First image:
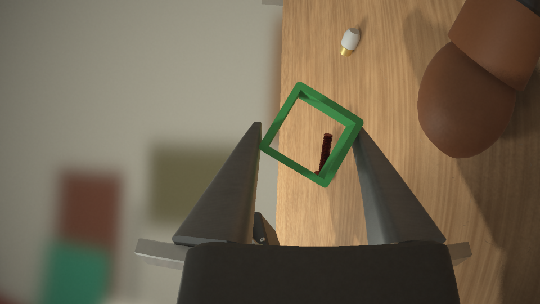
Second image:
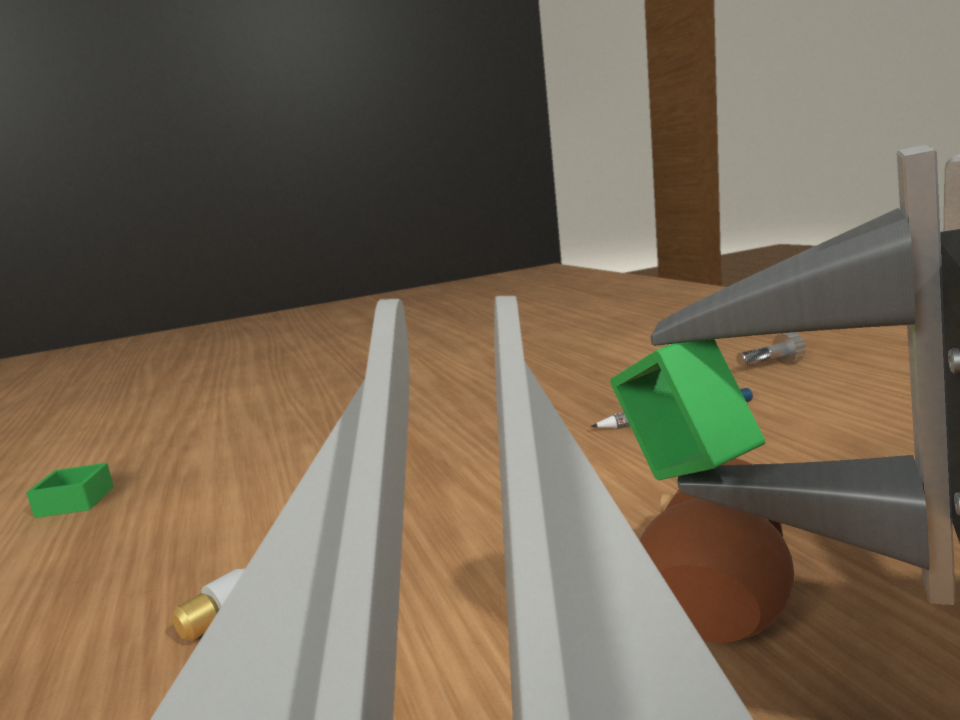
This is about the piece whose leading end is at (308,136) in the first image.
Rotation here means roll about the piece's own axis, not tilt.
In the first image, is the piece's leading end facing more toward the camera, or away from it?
away

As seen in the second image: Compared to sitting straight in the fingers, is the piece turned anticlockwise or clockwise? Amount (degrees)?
29° anticlockwise
